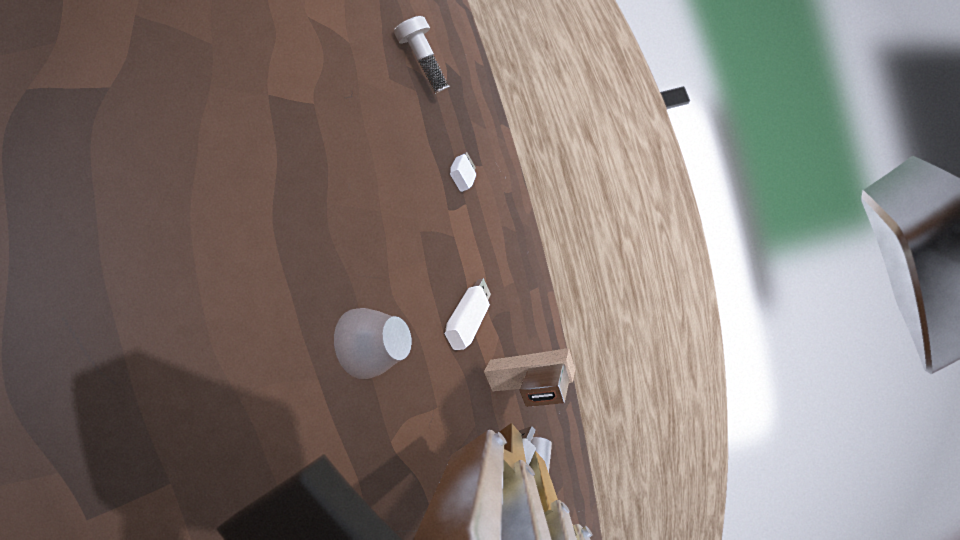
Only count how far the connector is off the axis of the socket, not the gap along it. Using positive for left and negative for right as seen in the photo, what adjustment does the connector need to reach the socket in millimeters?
-3 mm

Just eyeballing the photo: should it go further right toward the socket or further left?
It should go further right.

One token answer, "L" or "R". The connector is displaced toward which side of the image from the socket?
L

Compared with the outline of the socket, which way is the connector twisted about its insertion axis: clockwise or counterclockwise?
It's twisted counterclockwise.

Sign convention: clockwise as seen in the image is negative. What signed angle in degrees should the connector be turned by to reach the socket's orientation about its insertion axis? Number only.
-24

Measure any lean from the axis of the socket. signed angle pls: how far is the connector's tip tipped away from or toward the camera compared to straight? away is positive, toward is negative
-6°

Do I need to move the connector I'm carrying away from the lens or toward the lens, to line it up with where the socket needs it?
I need to move it toward the lens.

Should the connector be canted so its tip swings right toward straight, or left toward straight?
Left

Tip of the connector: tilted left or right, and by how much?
Right by 5°

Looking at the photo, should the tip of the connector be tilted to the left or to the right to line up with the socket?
To the left.
